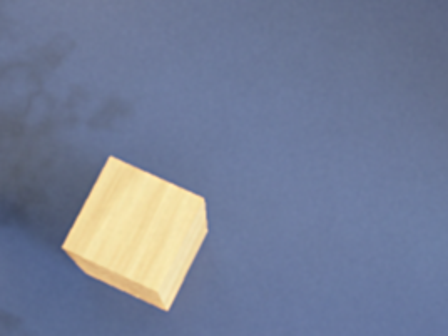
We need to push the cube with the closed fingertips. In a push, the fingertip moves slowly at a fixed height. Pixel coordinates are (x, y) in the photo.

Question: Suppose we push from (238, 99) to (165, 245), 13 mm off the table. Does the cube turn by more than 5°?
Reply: Yes
